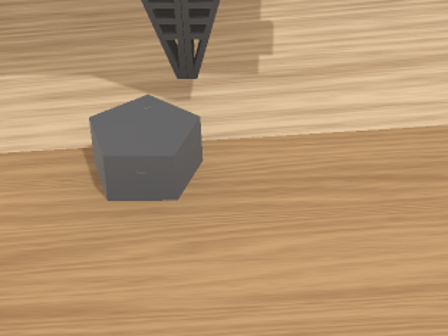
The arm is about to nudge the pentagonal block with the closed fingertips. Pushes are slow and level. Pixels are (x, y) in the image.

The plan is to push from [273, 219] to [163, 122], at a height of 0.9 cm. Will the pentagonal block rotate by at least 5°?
Yes.
